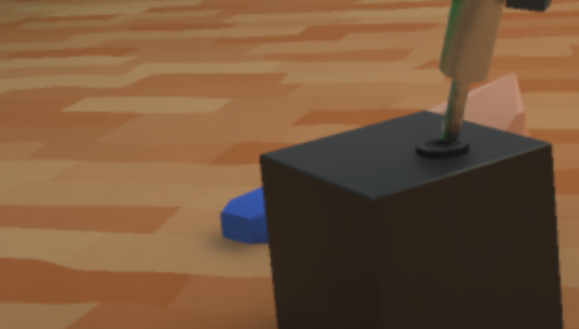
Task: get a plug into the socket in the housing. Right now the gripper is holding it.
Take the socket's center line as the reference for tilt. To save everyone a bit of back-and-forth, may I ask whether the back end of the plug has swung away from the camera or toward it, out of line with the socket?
Toward
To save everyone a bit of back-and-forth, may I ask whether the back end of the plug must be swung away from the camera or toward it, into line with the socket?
Away
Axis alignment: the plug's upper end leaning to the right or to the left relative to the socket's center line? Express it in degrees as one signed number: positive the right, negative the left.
14
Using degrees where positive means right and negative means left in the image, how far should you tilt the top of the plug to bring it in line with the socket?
-14°
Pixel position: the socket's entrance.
x=442, y=143
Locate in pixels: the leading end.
x=448, y=140
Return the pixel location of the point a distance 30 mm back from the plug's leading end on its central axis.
x=473, y=20
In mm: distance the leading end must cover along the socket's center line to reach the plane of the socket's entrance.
0.9 mm
